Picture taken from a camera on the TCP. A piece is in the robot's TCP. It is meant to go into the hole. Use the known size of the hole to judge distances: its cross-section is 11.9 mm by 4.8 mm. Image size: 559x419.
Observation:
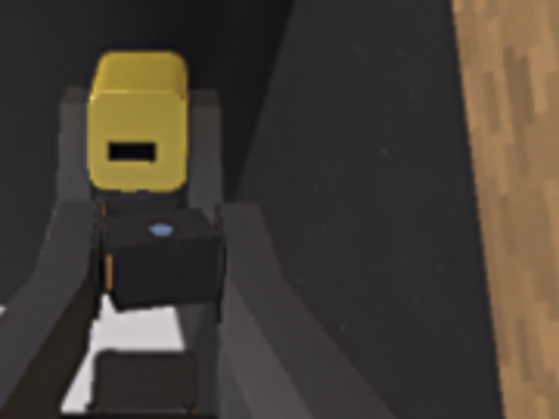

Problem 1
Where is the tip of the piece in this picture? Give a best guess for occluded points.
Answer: [123, 199]
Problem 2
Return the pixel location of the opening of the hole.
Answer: [132, 151]
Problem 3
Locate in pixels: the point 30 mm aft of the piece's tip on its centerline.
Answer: [158, 258]
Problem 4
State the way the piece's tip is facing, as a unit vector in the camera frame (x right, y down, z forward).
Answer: [-0.26, -0.43, 0.87]
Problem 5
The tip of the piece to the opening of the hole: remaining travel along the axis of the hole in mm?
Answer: 27.4 mm
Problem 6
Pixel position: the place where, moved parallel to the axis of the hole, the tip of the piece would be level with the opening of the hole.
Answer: [127, 157]
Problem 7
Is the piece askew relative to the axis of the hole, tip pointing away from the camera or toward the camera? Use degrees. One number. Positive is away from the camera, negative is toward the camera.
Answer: +1.9
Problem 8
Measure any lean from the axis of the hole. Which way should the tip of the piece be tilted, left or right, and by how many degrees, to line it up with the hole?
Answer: Right, 15.3 degrees
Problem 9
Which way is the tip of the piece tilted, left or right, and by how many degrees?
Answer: Left, 15.3 degrees
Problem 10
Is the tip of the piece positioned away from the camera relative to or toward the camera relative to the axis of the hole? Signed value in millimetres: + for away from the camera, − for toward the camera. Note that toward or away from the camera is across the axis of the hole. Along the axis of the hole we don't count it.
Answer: +1.6
